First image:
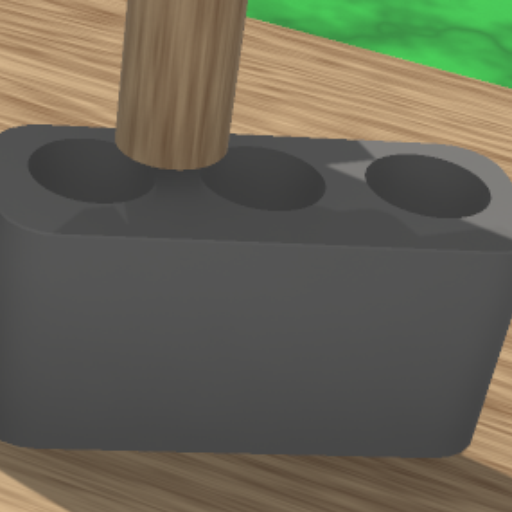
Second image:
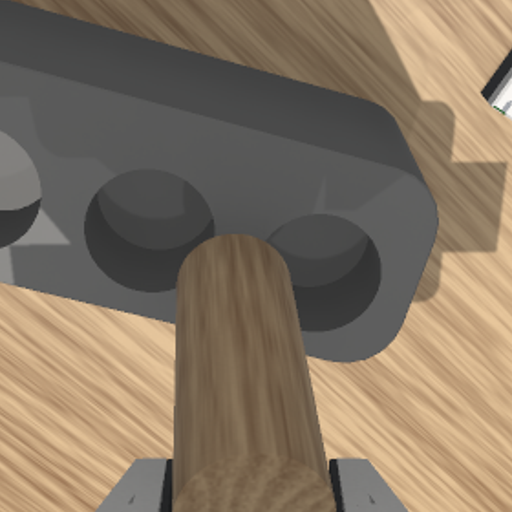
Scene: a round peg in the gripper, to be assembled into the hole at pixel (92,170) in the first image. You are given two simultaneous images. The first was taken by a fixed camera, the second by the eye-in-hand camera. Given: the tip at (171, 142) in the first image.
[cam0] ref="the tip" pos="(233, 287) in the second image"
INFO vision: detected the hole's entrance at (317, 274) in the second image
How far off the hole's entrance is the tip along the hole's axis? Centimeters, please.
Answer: 0.38 cm
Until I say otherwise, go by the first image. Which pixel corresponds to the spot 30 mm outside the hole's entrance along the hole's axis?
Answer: (112, 14)
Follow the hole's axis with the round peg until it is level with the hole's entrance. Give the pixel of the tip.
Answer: (168, 160)
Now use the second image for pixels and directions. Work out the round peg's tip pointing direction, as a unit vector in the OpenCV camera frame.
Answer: [-0.05, -0.52, 0.85]
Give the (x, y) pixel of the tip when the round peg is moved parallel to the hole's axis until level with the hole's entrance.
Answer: (233, 278)
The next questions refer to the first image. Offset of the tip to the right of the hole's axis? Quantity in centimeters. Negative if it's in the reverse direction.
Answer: +1.35
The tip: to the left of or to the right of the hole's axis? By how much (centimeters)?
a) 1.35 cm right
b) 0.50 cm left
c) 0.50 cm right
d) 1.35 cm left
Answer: a
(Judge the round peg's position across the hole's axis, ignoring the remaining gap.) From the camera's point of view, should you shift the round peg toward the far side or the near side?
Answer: The near side
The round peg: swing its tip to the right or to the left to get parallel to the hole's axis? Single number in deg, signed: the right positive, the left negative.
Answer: -2
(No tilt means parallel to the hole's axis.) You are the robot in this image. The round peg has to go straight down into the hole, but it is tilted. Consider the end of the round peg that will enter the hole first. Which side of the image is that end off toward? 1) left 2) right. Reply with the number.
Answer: 2
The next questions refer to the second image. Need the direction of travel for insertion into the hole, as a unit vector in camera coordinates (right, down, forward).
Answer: [-0.01, -0.50, 0.87]
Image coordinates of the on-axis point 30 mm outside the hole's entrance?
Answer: (330, 350)
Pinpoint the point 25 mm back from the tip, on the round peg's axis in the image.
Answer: (239, 354)
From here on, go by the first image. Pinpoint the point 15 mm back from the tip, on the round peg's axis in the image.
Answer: (179, 66)
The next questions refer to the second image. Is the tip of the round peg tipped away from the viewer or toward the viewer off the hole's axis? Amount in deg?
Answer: Toward, 1 degree
